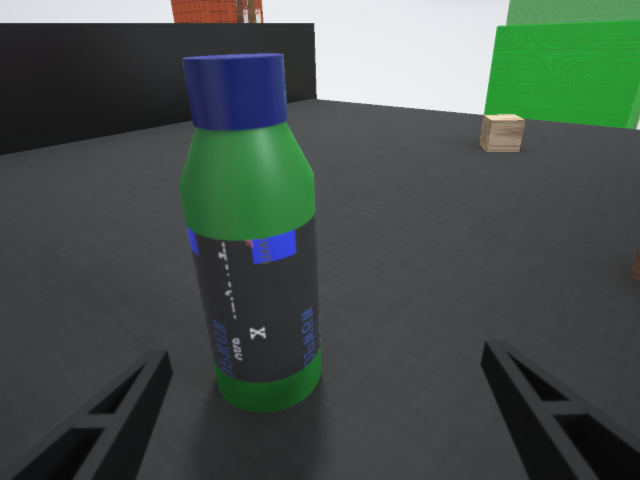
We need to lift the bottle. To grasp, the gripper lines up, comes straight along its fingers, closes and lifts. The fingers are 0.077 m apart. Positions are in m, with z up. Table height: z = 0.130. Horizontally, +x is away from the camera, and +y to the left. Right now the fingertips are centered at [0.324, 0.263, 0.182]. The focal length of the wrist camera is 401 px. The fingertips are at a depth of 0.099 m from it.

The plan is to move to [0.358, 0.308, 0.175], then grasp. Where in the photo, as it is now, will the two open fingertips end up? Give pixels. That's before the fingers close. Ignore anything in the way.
[71, 307] and [304, 300]

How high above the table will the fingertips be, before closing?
0.045 m

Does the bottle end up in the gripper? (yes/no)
no

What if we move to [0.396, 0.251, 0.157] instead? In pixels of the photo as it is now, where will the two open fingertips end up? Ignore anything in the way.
[263, 285] and [440, 280]

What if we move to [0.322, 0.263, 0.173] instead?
[174, 395] and [480, 386]

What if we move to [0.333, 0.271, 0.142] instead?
[178, 441] and [427, 434]
